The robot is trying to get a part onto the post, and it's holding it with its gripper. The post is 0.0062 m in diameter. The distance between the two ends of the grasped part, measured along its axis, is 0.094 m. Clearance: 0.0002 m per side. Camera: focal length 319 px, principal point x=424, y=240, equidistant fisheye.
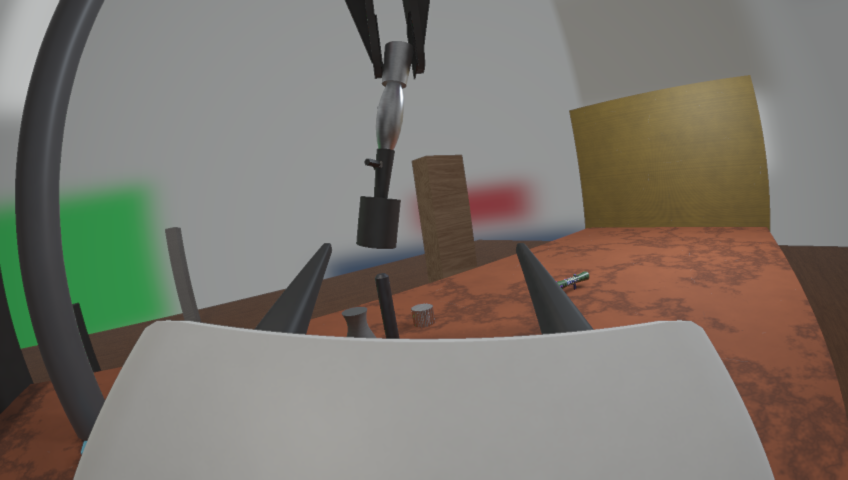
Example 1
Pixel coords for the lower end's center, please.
x=376, y=245
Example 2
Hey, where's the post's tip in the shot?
x=381, y=274
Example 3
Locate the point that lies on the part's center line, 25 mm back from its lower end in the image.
x=381, y=189
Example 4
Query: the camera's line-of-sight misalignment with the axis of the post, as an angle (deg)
79
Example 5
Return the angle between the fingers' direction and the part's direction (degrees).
14
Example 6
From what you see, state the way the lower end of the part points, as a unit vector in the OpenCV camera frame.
[-0.10, 0.99, 0.10]
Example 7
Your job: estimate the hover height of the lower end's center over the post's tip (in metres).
0.0122
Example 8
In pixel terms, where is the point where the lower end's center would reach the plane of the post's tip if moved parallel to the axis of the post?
x=380, y=272
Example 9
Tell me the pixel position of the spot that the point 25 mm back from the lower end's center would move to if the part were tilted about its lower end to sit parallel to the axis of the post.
x=367, y=189
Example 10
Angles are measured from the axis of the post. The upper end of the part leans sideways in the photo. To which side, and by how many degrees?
Right, 14°
